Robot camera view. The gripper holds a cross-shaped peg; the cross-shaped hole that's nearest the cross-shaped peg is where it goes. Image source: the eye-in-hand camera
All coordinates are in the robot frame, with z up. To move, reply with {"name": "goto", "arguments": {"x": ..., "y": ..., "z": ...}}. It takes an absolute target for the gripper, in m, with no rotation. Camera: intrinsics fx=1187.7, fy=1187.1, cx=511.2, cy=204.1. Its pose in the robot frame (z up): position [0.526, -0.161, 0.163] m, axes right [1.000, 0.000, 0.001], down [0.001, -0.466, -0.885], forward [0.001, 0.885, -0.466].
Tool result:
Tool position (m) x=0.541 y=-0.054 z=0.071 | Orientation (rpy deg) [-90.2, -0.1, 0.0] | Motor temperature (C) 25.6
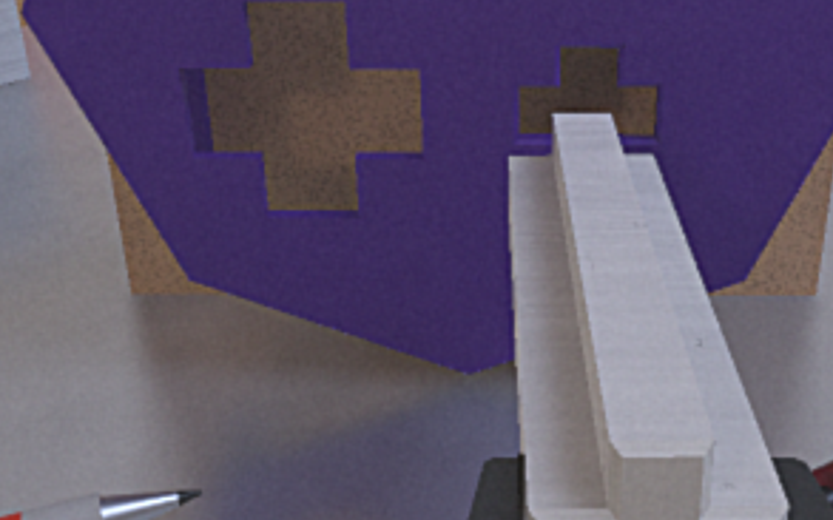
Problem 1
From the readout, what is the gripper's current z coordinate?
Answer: 0.071
